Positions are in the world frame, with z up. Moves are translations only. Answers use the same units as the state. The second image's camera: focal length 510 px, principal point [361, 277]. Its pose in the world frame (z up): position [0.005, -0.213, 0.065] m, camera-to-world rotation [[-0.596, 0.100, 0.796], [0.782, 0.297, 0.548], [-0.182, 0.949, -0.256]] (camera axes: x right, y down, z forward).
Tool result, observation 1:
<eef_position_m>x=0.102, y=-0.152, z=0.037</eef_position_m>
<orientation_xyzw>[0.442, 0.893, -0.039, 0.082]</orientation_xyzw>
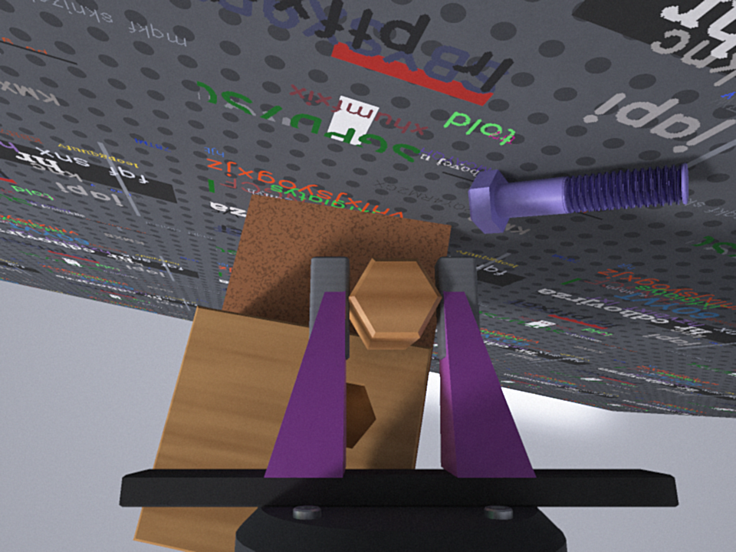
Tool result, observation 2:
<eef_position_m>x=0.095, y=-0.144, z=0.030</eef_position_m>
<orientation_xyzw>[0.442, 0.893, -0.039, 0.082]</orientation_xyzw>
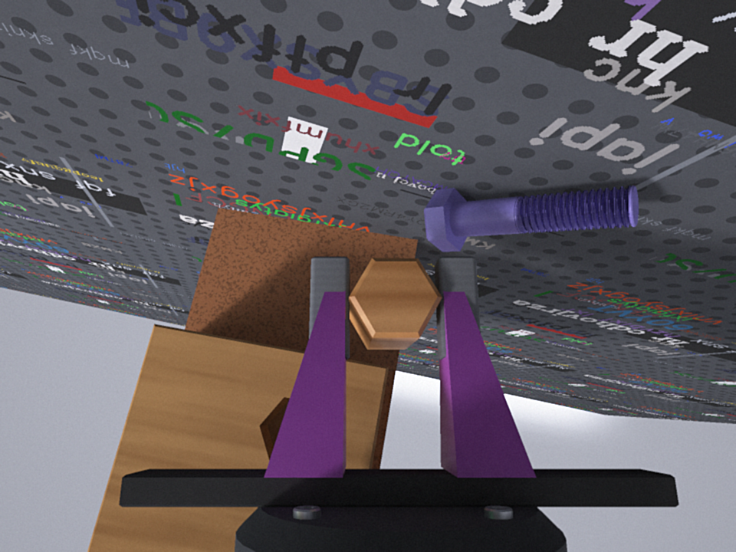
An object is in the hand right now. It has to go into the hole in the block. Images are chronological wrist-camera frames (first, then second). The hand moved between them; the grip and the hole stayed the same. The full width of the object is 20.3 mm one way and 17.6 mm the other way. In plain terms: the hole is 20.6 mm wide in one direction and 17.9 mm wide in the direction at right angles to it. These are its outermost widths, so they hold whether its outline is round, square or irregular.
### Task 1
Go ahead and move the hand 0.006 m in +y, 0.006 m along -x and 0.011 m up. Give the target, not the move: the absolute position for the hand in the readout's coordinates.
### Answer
x=0.089, y=-0.138, z=0.041
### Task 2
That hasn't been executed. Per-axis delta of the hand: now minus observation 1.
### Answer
x=-0.007, y=0.008, z=-0.007
